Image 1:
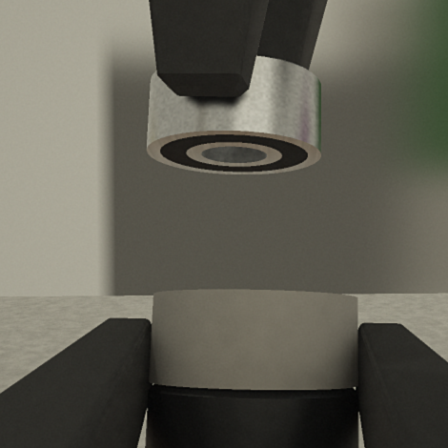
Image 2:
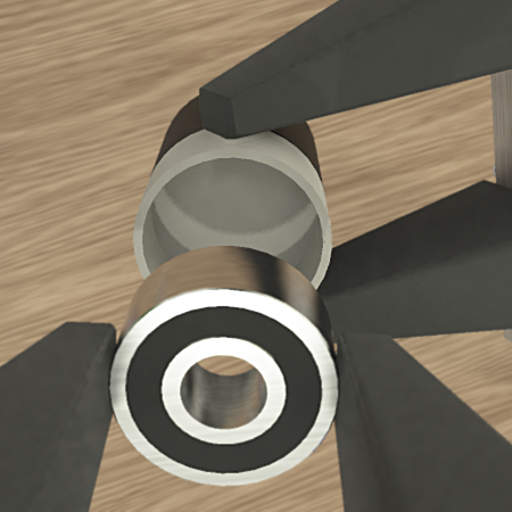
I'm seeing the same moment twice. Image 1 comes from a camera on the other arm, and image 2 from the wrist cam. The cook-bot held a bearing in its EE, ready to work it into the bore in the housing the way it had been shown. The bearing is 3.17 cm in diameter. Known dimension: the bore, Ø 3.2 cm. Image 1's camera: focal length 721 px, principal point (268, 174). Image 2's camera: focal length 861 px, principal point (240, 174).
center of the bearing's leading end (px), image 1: (234, 155)
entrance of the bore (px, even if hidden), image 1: (255, 296)
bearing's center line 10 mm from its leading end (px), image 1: (235, 102)
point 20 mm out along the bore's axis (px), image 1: (258, 184)
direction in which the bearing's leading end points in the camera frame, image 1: [-0.02, 0.97, -0.22]
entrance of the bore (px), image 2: (232, 243)
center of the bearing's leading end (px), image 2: (227, 341)
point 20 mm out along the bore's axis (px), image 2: (228, 297)
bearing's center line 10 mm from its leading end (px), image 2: (224, 378)
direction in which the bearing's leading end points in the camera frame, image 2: [0.02, -0.34, 0.94]
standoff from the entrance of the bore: 25 mm
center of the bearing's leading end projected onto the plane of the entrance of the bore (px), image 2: (233, 266)
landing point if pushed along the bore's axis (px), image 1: (229, 296)
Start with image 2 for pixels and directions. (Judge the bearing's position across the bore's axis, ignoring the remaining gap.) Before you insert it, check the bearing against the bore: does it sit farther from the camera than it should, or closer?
Farther
